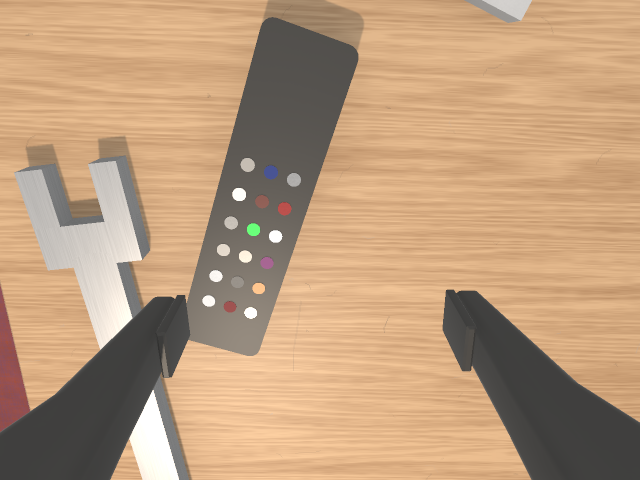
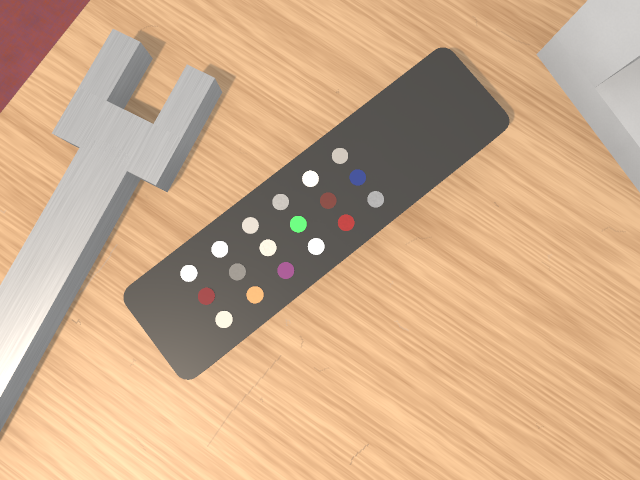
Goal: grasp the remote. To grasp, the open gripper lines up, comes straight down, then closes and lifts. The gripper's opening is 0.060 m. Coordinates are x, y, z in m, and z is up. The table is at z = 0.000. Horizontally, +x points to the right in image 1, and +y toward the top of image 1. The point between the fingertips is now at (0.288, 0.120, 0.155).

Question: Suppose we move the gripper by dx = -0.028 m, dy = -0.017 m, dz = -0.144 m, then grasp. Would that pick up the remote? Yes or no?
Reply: Yes

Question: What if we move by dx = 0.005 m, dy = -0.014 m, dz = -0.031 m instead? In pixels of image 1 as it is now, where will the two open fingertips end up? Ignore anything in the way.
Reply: (232, 305) and (428, 301)

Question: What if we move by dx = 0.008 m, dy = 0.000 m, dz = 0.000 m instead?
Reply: (220, 314) and (475, 309)
